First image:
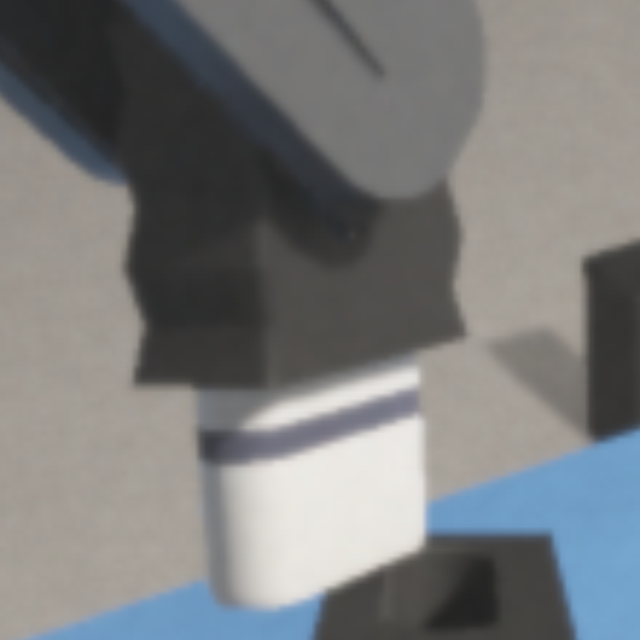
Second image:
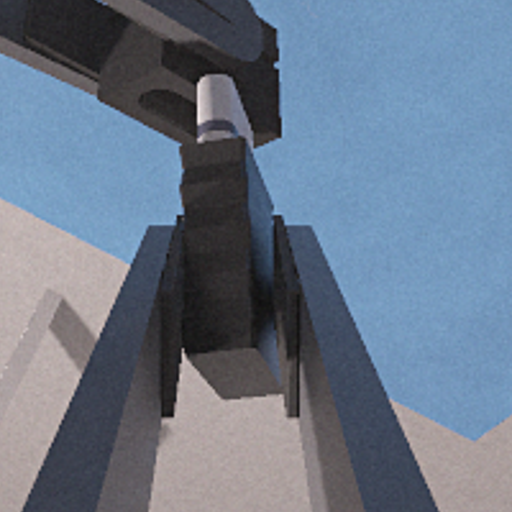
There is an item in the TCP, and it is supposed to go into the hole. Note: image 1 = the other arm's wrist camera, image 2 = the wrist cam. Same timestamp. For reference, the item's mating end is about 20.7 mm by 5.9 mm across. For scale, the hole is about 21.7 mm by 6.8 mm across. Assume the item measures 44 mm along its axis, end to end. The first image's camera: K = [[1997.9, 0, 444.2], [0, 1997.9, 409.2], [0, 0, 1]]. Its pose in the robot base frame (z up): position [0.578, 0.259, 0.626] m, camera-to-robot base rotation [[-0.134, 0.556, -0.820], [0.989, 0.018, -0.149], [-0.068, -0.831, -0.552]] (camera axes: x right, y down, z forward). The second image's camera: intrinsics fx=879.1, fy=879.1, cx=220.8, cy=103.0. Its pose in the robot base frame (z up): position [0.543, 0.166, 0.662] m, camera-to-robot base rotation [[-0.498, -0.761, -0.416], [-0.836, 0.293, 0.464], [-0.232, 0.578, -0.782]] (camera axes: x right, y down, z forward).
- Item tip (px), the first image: (323, 570)
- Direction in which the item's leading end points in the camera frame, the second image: [-0.04, -0.83, 0.56]
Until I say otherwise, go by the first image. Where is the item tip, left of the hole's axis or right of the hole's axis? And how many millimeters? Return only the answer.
7.7 mm left
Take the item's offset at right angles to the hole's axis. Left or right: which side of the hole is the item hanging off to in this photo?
left
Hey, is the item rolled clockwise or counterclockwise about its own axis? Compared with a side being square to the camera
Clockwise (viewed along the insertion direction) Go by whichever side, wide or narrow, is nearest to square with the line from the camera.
Clockwise
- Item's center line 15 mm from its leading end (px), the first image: (309, 336)
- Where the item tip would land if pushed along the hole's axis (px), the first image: (323, 583)
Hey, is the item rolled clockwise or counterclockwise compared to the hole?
Clockwise
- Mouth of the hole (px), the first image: (444, 583)
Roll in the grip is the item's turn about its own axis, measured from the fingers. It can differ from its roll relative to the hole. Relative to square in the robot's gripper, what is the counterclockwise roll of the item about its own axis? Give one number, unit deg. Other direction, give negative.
13
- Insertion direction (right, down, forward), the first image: [0.00, 0.99, 0.15]
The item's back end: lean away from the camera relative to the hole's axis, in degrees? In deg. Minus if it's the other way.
0
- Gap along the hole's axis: 0.8 mm
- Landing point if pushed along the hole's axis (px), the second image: (225, 103)
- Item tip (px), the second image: (225, 107)
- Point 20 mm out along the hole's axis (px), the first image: (444, 269)
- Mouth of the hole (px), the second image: (192, 119)
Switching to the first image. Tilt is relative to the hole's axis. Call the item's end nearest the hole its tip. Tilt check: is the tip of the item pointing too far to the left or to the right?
right
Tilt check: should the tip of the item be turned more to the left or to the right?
left
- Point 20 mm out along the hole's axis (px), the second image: (189, 226)
